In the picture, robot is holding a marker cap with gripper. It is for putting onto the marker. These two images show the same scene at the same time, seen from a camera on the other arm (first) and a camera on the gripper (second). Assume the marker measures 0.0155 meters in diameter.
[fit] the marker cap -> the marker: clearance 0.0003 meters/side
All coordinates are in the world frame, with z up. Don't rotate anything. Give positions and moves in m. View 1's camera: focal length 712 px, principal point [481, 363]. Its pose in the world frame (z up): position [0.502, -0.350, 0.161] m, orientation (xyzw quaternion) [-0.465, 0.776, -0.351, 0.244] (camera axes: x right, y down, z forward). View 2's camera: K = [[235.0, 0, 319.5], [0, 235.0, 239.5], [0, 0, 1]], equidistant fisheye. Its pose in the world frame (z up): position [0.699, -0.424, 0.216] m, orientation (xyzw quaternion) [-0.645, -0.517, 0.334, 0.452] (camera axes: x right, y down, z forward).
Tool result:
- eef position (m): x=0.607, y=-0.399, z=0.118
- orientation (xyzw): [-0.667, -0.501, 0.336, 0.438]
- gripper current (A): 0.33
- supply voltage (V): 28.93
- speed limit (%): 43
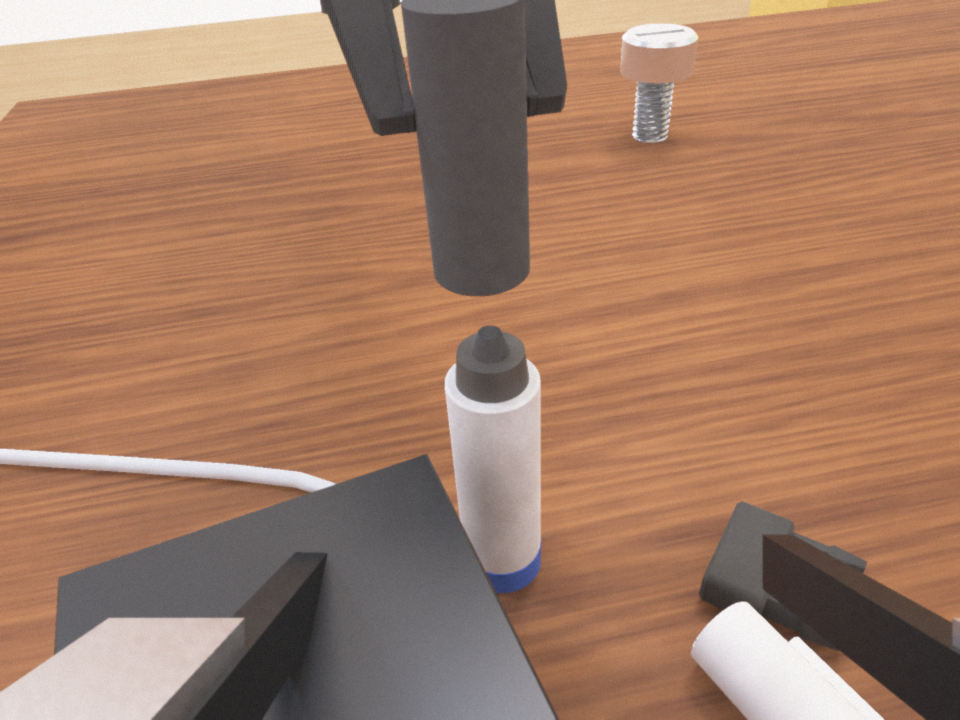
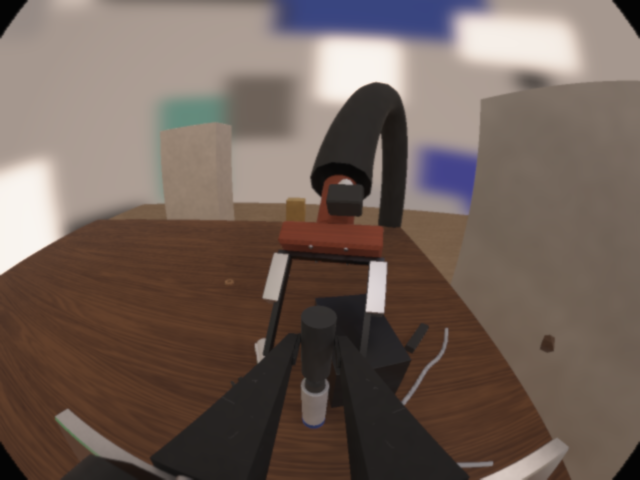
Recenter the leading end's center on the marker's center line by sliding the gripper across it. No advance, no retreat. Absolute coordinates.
x=0.603, y=-0.398, z=0.118
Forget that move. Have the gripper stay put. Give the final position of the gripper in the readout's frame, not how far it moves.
x=0.607, y=-0.399, z=0.118
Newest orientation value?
[-0.667, -0.501, 0.336, 0.438]
